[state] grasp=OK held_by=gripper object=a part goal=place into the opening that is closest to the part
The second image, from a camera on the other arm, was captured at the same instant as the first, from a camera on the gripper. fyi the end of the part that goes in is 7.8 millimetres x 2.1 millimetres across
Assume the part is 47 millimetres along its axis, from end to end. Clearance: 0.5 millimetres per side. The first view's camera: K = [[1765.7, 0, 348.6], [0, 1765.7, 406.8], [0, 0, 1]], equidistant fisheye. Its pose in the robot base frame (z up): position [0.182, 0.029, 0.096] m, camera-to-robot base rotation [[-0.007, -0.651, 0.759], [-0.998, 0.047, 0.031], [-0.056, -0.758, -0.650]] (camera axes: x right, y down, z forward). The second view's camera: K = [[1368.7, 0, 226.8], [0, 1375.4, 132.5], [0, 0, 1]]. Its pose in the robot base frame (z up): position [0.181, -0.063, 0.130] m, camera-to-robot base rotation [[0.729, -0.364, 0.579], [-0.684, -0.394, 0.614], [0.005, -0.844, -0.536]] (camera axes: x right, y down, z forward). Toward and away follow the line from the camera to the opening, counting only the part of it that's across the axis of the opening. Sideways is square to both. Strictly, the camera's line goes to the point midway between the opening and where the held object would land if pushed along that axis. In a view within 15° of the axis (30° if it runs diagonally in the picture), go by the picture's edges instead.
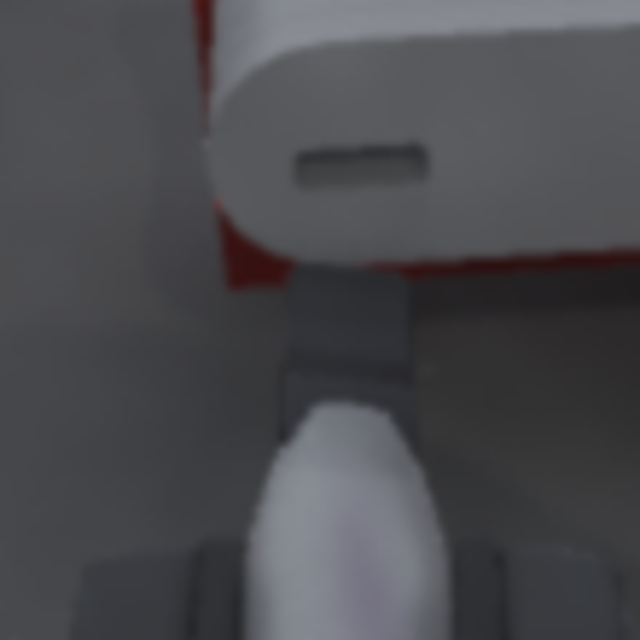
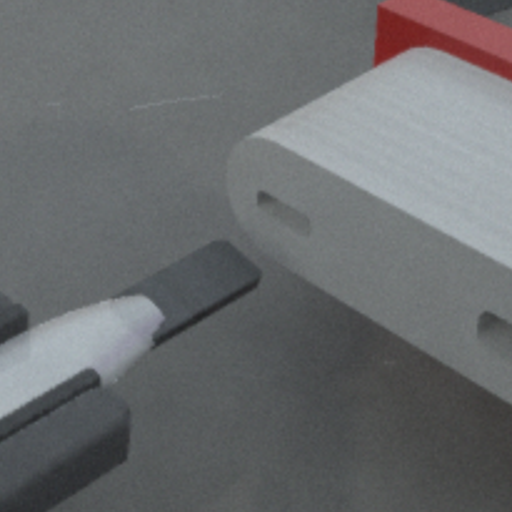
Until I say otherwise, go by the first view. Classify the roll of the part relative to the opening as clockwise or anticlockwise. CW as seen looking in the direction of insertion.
clockwise
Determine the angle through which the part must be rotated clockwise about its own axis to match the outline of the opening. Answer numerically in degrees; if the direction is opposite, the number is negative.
-12
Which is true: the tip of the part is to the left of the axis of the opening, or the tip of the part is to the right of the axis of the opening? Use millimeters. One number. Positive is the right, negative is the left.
-1.3
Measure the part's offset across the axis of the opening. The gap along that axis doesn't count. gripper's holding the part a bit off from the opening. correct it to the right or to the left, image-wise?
to the right
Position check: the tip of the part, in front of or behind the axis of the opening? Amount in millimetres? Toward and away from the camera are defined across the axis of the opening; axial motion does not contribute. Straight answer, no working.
behind, 4.6 mm
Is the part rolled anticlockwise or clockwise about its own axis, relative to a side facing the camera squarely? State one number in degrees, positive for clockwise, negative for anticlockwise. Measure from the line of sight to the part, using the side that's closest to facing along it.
+9
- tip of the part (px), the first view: [349, 276]
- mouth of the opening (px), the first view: [361, 167]
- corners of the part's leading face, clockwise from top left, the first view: [300, 259], [401, 272], [397, 293], [296, 281]
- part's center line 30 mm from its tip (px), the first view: [349, 623]
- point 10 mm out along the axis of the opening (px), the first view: [368, 256]
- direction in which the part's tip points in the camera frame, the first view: [0.00, -0.65, 0.76]
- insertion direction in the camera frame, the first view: [-0.03, -0.65, 0.76]
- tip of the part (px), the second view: [242, 259]
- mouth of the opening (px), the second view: [283, 213]
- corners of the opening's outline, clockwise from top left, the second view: [257, 187], [311, 218], [310, 240], [257, 209]
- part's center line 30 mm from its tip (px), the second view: [42, 374]
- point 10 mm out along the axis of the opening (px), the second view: [225, 248]
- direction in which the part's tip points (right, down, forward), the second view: [0.73, -0.36, 0.57]
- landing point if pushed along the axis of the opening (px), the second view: [275, 239]
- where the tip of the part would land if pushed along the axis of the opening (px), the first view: [346, 226]
